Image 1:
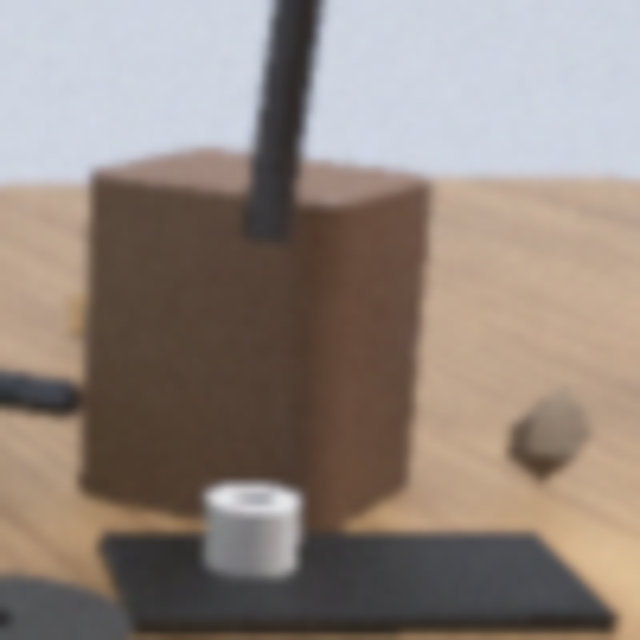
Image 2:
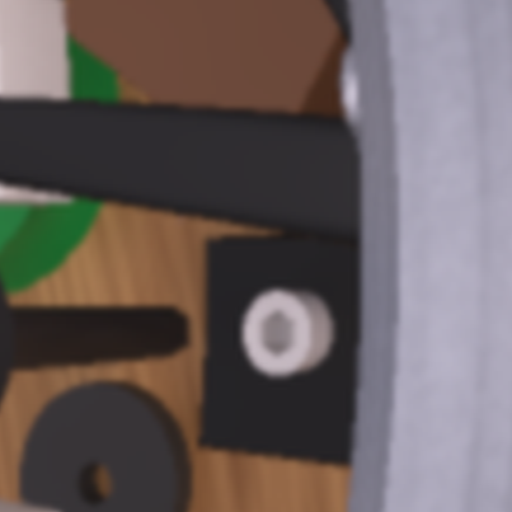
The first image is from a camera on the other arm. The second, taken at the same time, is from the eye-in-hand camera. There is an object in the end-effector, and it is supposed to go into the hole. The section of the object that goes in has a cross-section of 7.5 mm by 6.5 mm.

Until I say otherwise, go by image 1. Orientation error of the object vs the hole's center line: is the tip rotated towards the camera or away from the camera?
Towards
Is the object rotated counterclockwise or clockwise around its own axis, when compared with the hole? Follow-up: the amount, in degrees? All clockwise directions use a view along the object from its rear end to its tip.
Can't tell exactly from this view: somewhere between 9° clockwise and 20° counterclockwise. A closer look or another angle would help.
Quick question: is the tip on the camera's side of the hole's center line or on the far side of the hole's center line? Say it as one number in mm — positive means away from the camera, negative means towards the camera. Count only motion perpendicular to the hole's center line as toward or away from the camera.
2.1
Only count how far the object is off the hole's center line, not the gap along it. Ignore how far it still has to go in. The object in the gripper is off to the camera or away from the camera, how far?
Away from the camera, 2.1 mm.
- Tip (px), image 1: (264, 241)
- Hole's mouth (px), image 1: (253, 498)
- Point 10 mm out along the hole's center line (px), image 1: (257, 435)
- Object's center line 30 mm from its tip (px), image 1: (293, 40)
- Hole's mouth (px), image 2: (277, 333)
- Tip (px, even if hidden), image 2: (172, 331)
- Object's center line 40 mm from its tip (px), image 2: (41, 337)
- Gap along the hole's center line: 39.0 mm
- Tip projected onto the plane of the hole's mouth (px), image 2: (276, 319)
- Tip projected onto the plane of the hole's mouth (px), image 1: (249, 494)
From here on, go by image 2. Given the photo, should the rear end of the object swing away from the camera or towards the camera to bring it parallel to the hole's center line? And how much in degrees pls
Away, 5°
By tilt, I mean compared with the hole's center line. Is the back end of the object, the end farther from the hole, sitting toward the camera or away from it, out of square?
Toward the camera
